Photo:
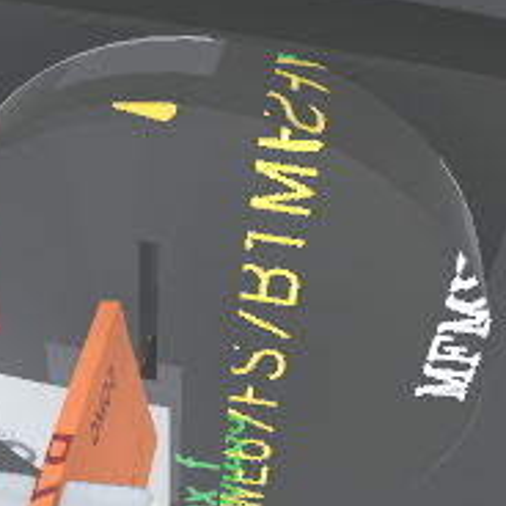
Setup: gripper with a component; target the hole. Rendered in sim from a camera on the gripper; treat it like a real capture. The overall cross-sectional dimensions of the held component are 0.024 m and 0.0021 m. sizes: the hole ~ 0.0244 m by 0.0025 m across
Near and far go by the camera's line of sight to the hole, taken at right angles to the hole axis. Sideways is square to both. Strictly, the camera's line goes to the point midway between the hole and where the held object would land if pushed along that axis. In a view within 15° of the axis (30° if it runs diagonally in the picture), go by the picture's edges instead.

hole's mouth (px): [147, 316]
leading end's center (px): [131, 374]
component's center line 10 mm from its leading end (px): [112, 440]
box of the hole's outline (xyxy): [138, 240, 159, 381]
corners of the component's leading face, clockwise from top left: [101, 299], [119, 300], [158, 437], [142, 436]
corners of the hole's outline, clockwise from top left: [138, 240], [159, 244], [156, 381], [139, 377]
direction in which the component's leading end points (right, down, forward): [0.00, -0.51, 0.86]
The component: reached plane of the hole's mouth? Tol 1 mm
no
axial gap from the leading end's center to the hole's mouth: 0.0089 m
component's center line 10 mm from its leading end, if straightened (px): [112, 440]
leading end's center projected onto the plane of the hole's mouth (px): [147, 322]
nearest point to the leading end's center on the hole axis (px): [132, 368]
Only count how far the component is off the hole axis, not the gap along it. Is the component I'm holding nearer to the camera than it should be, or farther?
It's farther than it should be.
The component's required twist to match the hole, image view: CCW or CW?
CW
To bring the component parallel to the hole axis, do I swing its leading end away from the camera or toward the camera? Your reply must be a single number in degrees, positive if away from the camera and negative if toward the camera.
0
